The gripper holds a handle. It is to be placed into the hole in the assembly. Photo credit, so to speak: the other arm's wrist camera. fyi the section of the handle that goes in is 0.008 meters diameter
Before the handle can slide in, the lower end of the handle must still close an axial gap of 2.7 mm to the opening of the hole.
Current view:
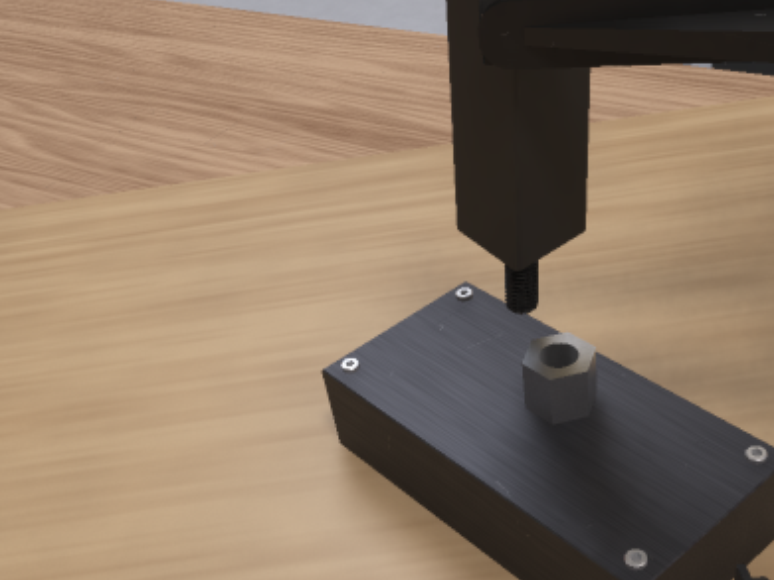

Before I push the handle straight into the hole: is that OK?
No. Tilt the handle's back end 3 degrees to the left and 7 degrees further from the camera, pivoting on its leading end. Move the handle 7.9 mm to the right and 17.2 mm nearer to the camera. Then push it straight in.

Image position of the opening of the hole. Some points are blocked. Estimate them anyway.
[559, 355]

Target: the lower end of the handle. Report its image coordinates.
[521, 303]

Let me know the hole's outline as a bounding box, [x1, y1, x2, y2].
[539, 342, 578, 367]

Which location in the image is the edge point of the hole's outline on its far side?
[558, 343]

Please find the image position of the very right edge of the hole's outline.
[578, 353]

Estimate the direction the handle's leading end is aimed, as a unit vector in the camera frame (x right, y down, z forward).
[0.06, 0.64, 0.77]

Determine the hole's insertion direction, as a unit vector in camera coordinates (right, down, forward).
[0.11, 0.72, 0.68]

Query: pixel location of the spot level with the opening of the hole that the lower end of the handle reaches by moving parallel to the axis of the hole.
[522, 312]
